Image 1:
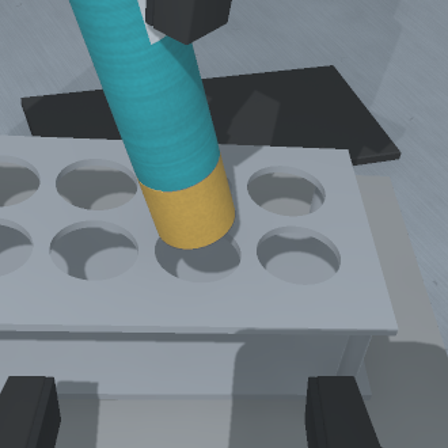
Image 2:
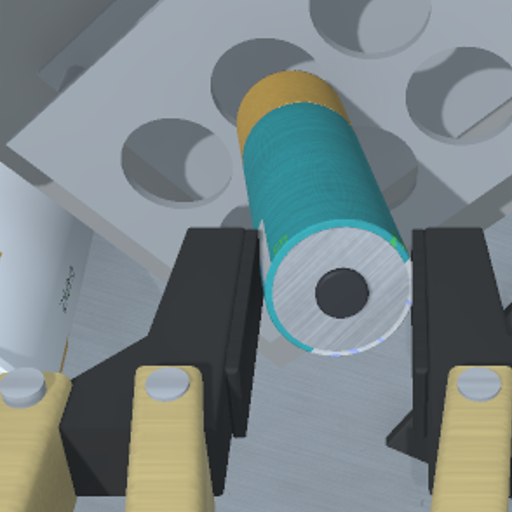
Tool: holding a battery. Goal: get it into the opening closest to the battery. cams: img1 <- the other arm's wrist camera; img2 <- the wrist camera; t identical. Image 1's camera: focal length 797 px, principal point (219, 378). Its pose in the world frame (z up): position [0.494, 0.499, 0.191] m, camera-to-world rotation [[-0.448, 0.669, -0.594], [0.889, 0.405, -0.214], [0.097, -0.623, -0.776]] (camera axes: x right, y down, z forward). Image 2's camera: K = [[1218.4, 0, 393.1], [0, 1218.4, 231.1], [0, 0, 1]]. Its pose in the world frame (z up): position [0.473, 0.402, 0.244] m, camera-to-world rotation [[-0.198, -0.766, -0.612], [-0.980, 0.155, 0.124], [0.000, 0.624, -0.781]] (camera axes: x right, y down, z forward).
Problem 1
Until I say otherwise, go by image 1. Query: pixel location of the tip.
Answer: (196, 220)
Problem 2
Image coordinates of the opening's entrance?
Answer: (198, 252)
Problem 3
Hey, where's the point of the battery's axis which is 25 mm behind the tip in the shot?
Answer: (168, 134)
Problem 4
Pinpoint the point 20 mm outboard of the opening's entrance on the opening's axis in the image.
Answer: (205, 180)
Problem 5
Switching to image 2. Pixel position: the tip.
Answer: (291, 122)
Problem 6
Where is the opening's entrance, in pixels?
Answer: (268, 89)
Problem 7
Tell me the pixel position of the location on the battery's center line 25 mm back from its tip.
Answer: (306, 174)
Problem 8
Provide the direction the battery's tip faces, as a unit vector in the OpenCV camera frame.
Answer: [-0.17, -0.39, 0.90]
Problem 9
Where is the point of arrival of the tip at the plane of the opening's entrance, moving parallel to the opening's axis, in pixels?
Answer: (292, 106)
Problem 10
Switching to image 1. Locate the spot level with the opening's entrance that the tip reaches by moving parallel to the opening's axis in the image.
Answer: (194, 236)
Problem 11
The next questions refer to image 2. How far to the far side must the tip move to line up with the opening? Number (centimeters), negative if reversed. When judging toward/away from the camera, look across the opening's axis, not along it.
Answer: -0.28
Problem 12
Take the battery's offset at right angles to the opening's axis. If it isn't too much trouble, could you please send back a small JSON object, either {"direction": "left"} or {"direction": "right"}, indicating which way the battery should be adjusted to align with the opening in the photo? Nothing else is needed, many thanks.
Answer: {"direction": "left"}
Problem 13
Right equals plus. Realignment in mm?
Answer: -4.4 mm
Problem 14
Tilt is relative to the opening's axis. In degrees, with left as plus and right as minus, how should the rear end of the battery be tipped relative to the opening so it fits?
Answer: +7°
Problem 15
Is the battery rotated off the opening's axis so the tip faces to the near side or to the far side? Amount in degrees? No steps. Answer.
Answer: 17 degrees to the far side
